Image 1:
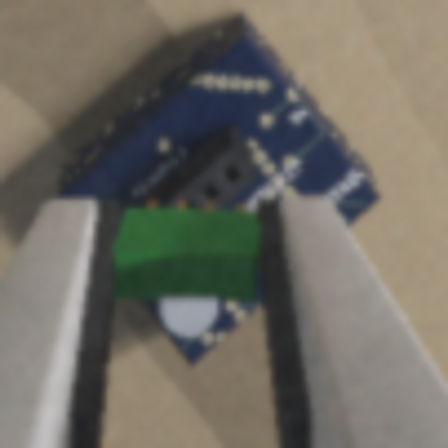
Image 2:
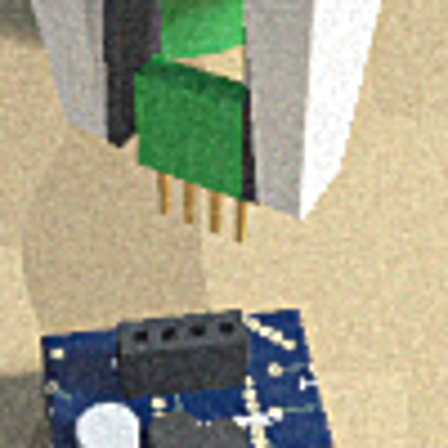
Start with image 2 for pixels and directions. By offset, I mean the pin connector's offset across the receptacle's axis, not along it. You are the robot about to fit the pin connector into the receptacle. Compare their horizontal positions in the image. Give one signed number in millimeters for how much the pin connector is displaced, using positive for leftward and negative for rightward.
-2 mm
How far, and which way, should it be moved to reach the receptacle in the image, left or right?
2 mm left
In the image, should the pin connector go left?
Yes
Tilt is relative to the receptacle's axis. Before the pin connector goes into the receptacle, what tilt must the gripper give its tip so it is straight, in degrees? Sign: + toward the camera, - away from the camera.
-7.0°
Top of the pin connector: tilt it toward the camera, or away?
Toward
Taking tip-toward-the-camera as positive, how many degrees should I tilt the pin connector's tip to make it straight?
-7.0 degrees
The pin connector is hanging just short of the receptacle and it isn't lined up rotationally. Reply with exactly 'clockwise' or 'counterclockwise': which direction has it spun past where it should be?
clockwise
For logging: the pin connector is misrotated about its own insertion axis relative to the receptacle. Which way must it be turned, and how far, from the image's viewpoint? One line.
counterclockwise 39.3 degrees
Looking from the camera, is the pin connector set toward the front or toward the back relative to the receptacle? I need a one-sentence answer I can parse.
It is set toward the back.
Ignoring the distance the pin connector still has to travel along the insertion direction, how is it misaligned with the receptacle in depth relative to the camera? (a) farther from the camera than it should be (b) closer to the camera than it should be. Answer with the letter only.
a
